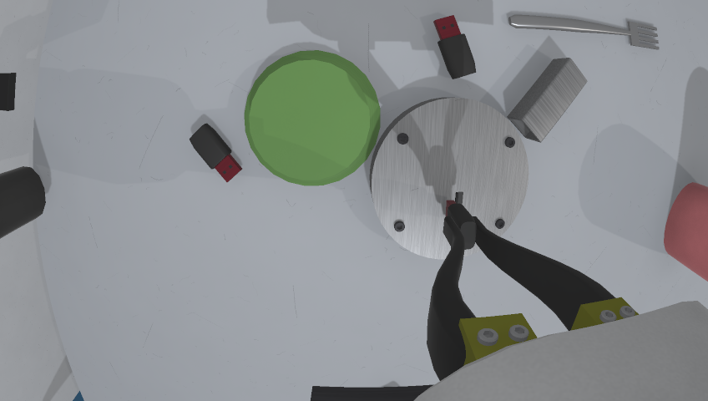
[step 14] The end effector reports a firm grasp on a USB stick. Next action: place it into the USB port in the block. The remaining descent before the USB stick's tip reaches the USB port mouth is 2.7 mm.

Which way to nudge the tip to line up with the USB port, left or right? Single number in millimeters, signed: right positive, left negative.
+6.1
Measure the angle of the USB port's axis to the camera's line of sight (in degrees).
27
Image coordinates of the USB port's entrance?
(458, 202)
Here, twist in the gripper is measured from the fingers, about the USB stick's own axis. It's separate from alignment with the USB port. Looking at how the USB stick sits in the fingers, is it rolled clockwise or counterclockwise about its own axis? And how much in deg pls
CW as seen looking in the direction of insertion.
2° counterclockwise
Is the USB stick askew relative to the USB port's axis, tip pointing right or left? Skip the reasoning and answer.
right
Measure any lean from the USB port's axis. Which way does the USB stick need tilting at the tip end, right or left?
Left
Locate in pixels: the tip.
(449, 210)
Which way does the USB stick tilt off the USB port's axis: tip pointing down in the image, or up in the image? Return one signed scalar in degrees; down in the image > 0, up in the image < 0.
0
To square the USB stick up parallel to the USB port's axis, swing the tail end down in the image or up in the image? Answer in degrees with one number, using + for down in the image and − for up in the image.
0
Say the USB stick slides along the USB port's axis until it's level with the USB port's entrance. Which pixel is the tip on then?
(448, 208)
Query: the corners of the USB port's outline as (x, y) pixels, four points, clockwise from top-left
(455, 191), (463, 191), (461, 212), (453, 212)
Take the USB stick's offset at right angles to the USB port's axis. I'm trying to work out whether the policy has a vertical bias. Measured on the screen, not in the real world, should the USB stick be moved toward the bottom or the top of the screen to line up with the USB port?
Top
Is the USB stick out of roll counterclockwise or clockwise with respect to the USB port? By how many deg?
2° counterclockwise
